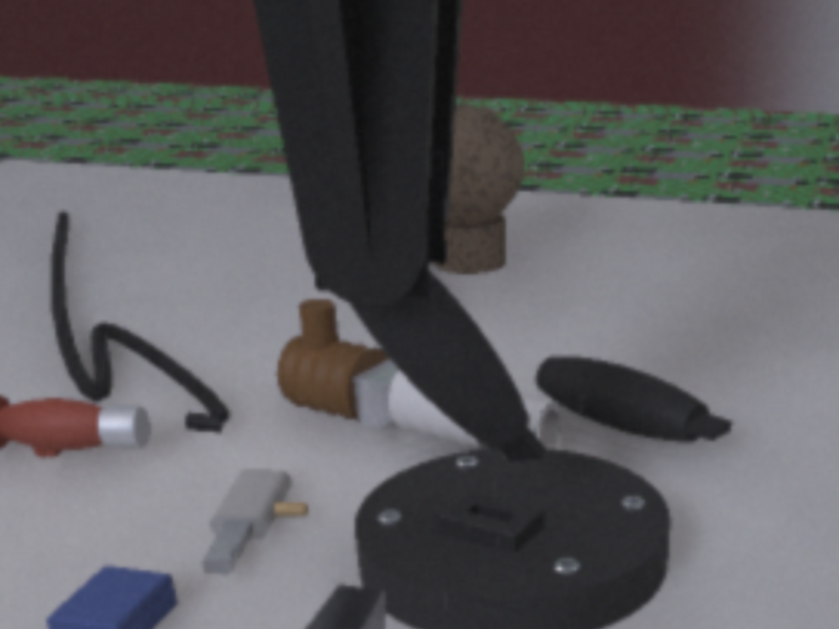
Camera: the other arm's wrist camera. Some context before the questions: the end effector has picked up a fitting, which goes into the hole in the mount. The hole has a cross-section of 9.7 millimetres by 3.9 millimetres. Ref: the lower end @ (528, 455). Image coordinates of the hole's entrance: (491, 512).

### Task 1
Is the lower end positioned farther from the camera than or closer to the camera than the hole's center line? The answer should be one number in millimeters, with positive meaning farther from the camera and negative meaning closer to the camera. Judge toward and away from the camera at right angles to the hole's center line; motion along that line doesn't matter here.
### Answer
4
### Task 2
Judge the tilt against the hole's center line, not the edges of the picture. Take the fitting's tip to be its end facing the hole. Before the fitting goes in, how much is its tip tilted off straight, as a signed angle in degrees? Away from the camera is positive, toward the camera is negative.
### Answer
+13°
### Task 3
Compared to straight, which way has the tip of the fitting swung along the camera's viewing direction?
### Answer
Away from the camera
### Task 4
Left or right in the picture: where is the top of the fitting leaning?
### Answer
Left
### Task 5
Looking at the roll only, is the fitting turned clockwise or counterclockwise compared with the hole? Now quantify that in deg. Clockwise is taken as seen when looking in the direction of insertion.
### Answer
Unclear from this view: probably between 25° clockwise and 10° counterclockwise. A closer look or another angle would help.
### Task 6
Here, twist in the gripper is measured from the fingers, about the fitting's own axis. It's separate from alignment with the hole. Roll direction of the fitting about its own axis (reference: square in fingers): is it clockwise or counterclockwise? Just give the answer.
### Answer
Clockwise
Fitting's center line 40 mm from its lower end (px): (411, 315)
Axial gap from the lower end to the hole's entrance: 11 mm
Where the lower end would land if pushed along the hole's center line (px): (529, 503)
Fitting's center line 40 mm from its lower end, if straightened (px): (524, 262)
